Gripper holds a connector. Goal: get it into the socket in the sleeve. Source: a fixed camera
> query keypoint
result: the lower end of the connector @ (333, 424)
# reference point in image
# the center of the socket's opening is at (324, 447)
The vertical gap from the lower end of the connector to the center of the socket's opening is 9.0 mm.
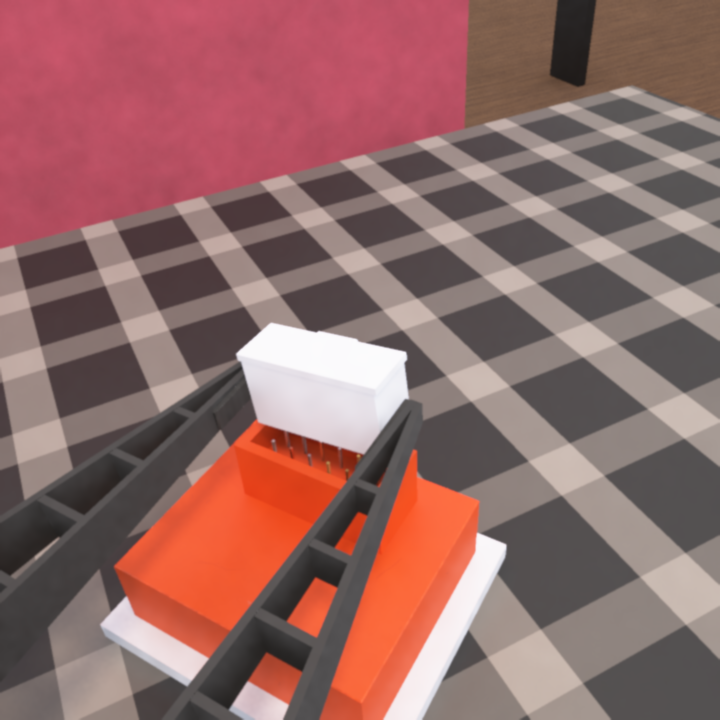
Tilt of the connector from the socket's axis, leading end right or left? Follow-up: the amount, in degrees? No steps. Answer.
right, 4.4°
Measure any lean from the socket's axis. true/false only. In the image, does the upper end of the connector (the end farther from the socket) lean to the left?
true
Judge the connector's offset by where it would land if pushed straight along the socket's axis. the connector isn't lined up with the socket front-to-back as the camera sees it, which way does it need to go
back, away from the camera
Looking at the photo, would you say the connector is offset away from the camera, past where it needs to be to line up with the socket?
No
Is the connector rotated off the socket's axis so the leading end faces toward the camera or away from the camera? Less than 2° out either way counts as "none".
toward
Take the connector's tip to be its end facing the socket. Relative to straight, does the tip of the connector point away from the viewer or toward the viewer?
toward
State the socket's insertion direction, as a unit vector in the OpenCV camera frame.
[0.06, 0.78, 0.62]
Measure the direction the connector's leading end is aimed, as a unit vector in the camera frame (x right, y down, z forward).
[0.14, 0.81, 0.57]
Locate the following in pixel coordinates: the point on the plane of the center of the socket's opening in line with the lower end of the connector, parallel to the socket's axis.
(335, 448)
